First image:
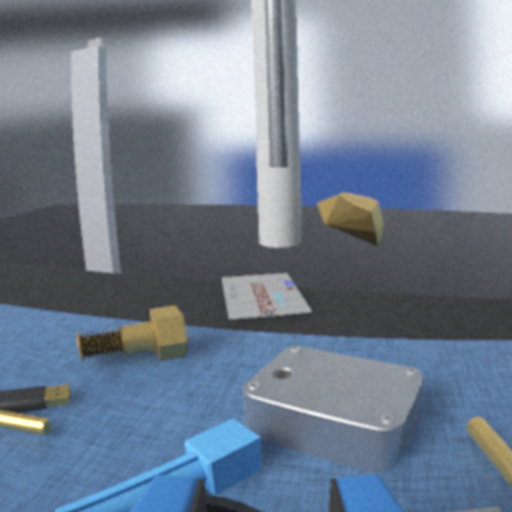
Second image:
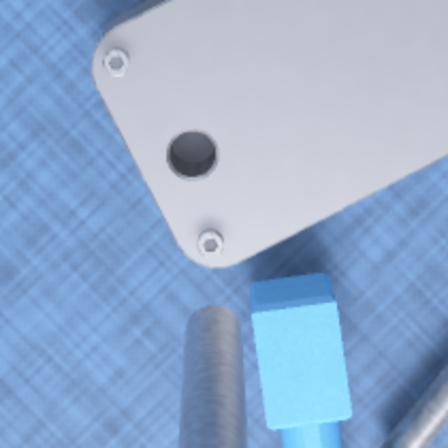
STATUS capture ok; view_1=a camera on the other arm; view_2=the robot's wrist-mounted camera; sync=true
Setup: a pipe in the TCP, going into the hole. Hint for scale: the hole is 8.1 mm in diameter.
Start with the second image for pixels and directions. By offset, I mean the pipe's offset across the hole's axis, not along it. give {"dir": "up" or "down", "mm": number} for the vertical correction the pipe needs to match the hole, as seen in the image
{"dir": "up", "mm": 2.1}
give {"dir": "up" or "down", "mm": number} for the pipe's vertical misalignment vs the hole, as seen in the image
{"dir": "down", "mm": 2.1}
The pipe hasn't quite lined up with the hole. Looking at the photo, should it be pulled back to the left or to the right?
It should be pulled back to the left.
